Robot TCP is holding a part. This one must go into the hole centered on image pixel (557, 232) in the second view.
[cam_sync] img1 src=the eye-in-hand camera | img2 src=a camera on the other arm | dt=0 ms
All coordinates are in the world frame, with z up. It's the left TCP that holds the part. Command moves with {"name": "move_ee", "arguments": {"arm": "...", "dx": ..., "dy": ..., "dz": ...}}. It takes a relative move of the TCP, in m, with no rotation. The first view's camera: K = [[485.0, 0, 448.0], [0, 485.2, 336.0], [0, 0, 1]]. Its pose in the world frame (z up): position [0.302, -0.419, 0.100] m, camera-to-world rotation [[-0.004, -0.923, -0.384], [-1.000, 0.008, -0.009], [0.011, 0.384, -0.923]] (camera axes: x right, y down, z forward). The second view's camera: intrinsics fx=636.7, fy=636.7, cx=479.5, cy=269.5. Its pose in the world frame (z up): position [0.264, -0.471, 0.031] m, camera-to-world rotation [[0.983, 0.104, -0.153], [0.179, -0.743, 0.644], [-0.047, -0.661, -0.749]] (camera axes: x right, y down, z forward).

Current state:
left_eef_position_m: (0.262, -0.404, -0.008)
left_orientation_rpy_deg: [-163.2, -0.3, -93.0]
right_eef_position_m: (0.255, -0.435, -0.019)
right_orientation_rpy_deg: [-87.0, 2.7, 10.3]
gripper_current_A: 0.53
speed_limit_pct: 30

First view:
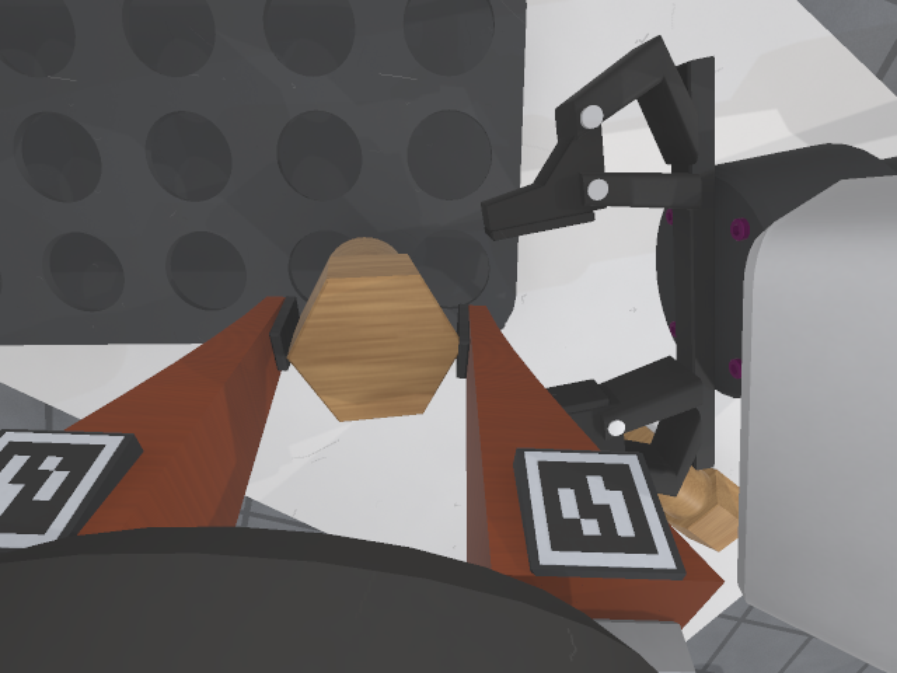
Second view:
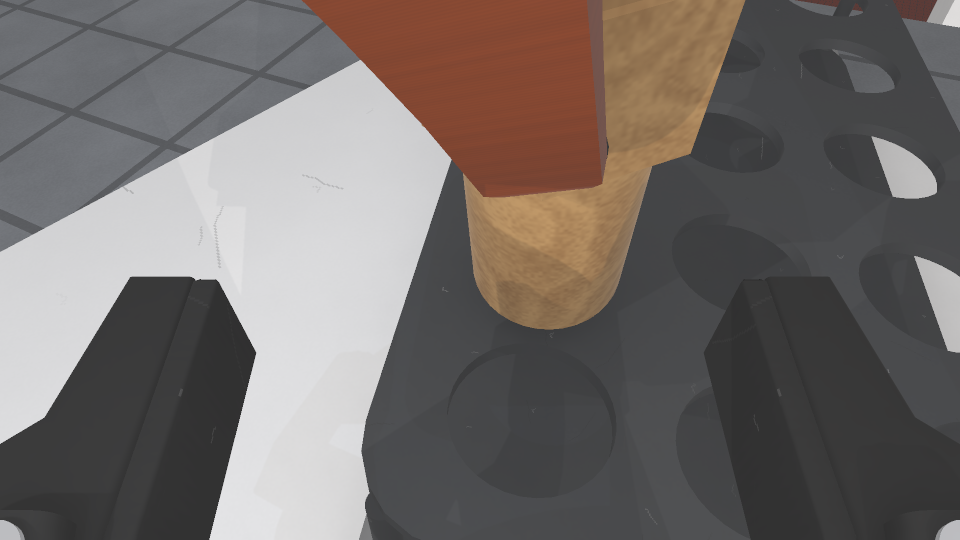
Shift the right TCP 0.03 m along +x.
{"name": "move_ee", "arguments": {"arm": "right", "dx": 0.030, "dy": 0.000, "dz": 0.000}}
